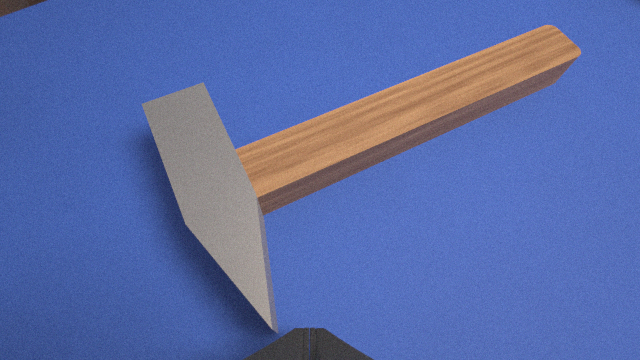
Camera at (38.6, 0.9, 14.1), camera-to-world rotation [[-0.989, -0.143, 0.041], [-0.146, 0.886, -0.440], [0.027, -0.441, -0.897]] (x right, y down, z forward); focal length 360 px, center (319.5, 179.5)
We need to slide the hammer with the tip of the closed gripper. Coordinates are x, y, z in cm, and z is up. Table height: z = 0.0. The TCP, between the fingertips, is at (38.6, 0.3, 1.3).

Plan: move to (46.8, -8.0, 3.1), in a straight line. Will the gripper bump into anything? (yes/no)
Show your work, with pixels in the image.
Path of the gripper's tip: (309, 337) to (138, 71)
Height above the table: 1.3 cm to 3.1 cm
After 0.3 cm, a finger hits the hammer at (272, 329).
Answer: yes
